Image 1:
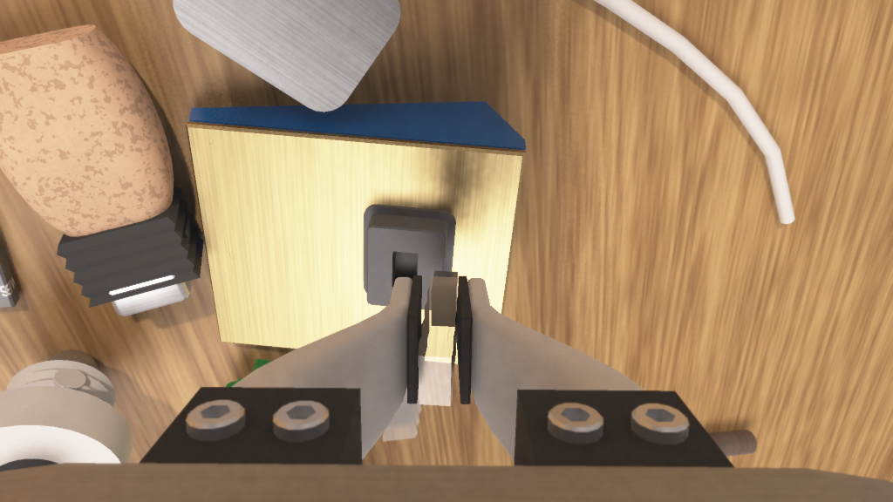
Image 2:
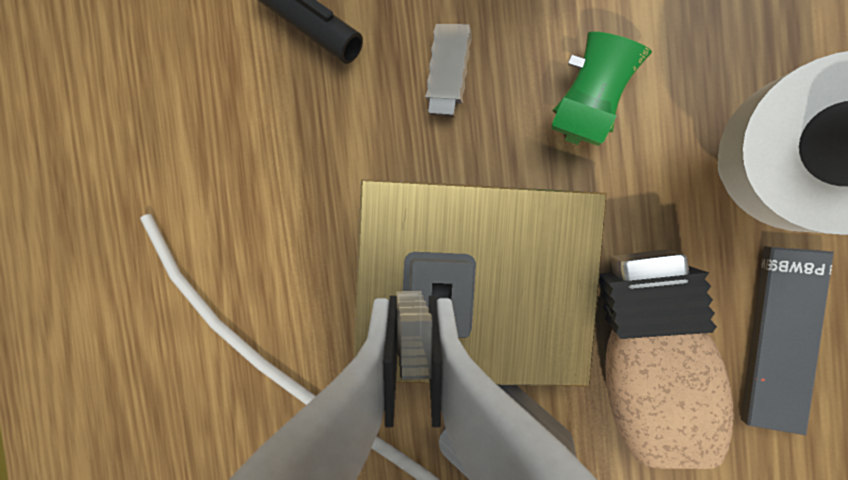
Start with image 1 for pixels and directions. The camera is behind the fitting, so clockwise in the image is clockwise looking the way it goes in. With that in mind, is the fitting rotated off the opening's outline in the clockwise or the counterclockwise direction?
It's rotated off in the counterclockwise direction.

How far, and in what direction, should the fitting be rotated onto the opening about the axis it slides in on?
3 degrees clockwise

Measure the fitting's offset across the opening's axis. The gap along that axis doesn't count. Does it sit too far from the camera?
No.

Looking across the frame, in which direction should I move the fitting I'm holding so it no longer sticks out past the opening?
To the left.

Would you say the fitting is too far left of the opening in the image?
No

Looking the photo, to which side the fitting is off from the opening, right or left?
Right
